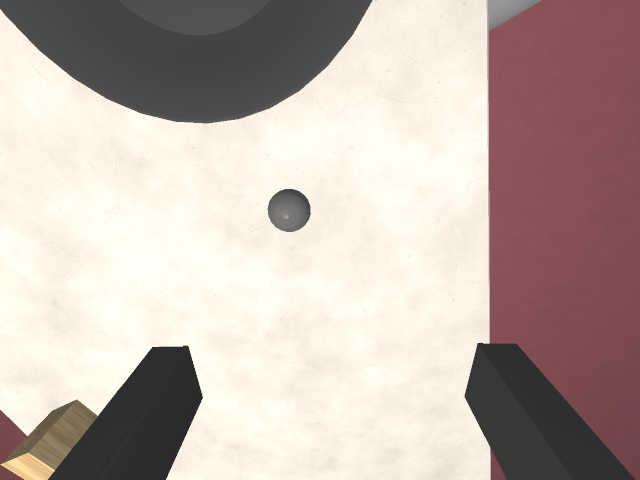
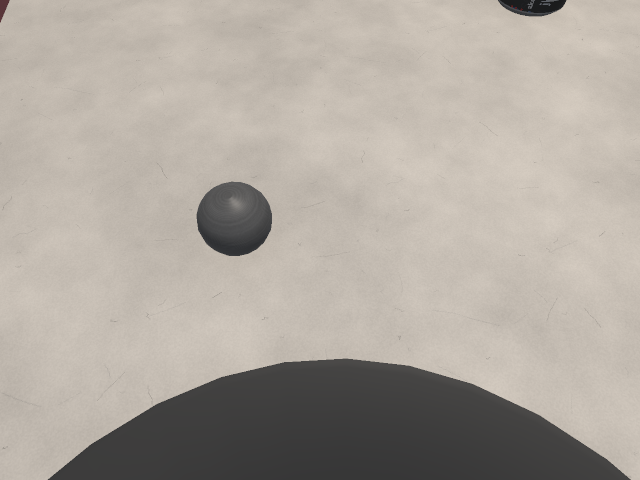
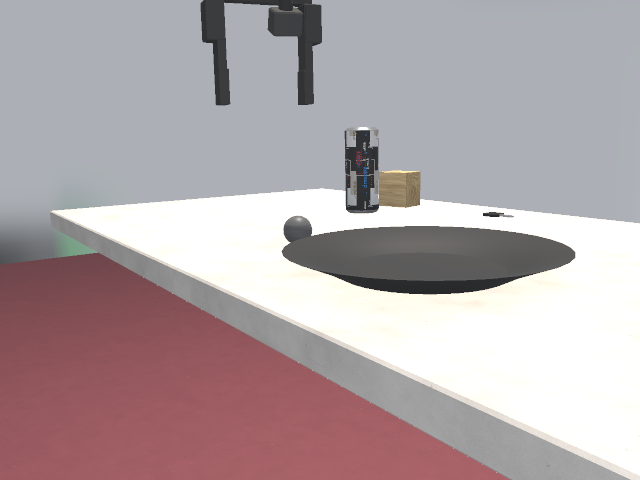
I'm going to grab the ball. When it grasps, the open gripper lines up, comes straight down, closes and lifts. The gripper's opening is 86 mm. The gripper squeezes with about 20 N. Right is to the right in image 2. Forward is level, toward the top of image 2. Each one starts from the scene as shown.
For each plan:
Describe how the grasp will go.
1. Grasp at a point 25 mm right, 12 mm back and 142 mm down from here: It's held firmly, and lifts cleanly.
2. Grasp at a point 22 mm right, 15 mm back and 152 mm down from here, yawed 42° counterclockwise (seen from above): It's held firmly, and lifts cleanly.
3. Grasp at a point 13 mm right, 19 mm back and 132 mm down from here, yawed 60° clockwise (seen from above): It slips out of the fingers as they lift.
